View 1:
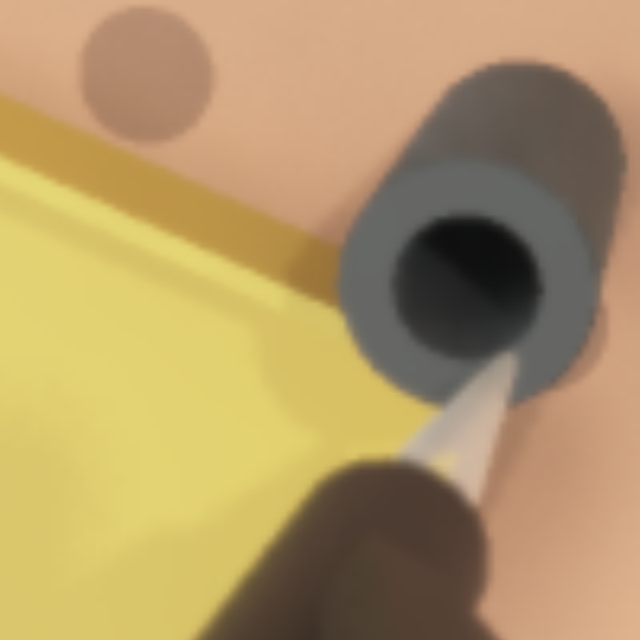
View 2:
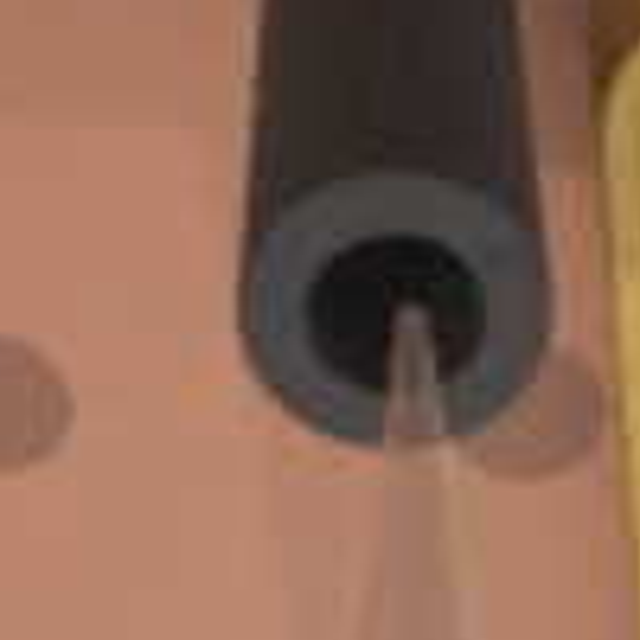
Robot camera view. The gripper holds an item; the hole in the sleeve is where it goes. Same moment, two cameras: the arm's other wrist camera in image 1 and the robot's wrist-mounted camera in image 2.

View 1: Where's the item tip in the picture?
(506, 363)
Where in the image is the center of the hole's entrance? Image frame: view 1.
(466, 287)
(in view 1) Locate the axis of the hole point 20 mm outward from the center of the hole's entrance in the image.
(440, 348)
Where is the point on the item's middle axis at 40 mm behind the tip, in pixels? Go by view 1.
(420, 504)
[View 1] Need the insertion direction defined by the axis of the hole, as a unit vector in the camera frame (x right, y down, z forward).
[0.19, -0.21, 0.96]
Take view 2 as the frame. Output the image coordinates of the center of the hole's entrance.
(395, 315)
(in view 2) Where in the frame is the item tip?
(411, 313)
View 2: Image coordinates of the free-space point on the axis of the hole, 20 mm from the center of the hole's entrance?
(398, 459)
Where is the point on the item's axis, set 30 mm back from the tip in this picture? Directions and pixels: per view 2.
(418, 582)
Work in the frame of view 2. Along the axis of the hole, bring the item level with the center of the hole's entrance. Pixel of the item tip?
(409, 243)
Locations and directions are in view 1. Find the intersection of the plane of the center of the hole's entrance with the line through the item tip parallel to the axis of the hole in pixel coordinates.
(517, 331)
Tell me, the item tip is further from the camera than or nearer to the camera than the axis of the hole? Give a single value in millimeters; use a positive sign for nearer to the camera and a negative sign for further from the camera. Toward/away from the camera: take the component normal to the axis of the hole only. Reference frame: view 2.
5.6
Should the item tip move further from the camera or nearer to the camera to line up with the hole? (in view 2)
Further
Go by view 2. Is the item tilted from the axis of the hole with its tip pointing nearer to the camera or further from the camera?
Nearer
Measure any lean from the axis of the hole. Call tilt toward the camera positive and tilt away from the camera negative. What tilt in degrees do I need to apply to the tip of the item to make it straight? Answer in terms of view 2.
-4°
